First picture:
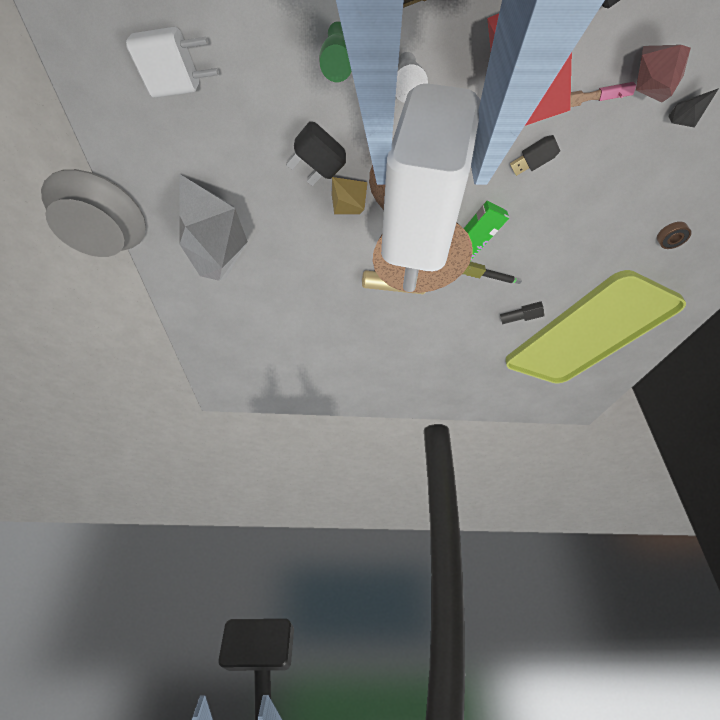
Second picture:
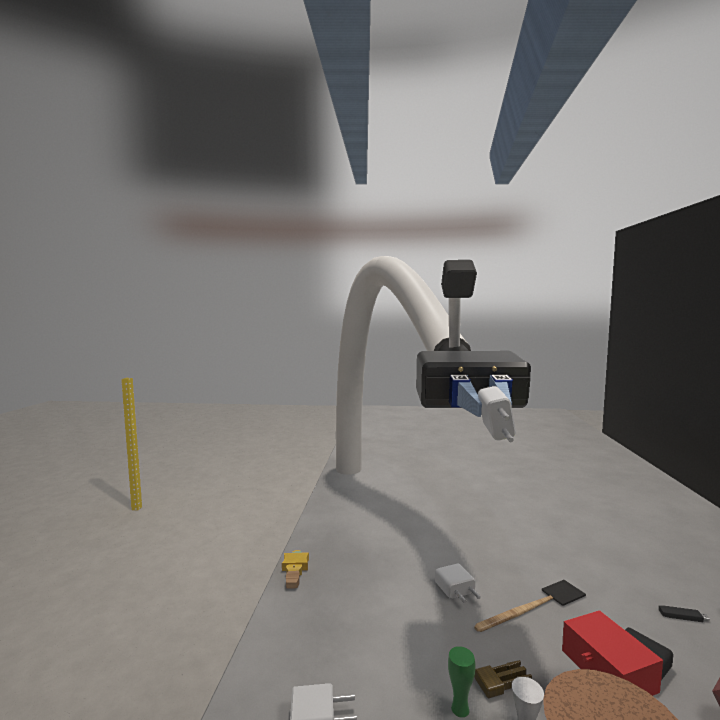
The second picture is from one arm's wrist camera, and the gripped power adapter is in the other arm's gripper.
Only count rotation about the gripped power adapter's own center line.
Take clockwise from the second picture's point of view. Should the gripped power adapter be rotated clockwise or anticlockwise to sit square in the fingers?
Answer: Clockwise
